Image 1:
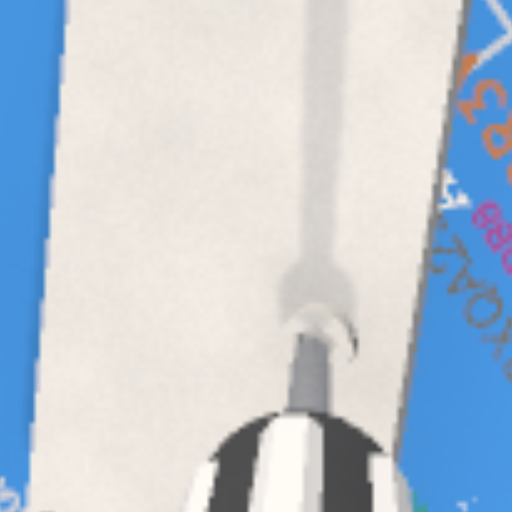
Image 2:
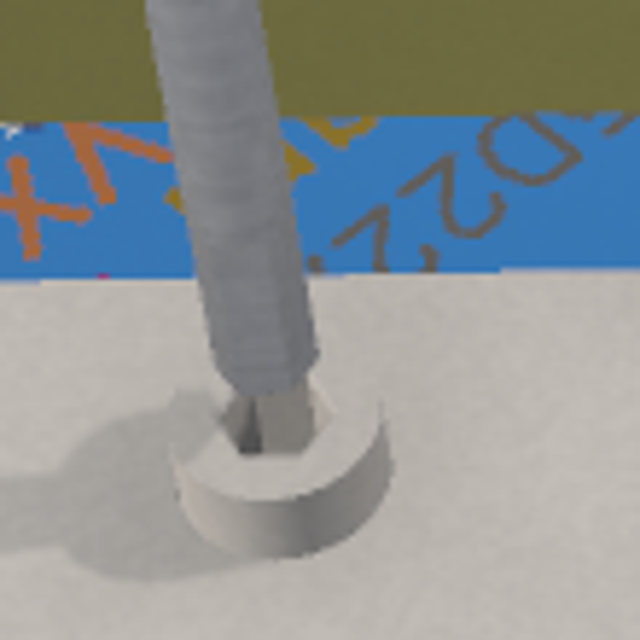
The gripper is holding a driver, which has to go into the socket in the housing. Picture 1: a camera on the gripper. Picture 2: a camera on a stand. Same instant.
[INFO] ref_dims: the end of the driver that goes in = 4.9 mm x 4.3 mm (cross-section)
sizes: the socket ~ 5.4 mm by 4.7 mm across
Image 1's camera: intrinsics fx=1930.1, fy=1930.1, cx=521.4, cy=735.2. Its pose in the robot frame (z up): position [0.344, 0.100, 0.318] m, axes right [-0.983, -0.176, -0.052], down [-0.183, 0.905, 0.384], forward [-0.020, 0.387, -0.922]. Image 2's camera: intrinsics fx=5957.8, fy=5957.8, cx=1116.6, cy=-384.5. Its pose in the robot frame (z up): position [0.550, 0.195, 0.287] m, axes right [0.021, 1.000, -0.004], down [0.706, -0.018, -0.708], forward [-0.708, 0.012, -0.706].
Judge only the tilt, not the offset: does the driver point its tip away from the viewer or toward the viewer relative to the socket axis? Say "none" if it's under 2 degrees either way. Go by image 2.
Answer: Toward

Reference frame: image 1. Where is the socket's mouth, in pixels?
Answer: (314, 348)

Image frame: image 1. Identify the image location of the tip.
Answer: (312, 353)

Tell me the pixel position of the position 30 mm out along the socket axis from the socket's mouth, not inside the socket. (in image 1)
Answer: (276, 398)

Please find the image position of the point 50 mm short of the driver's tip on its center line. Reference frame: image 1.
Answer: (306, 440)

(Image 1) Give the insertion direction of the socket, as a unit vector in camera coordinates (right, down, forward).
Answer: [0.05, -0.38, 0.92]

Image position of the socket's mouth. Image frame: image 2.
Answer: (274, 413)

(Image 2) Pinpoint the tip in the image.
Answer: (267, 366)

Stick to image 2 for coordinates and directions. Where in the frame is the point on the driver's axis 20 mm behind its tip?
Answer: (209, 46)

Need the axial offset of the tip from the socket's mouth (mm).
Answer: 3.3 mm

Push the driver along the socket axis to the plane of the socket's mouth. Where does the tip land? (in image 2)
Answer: (275, 410)

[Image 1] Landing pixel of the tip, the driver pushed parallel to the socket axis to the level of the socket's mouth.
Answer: (315, 348)
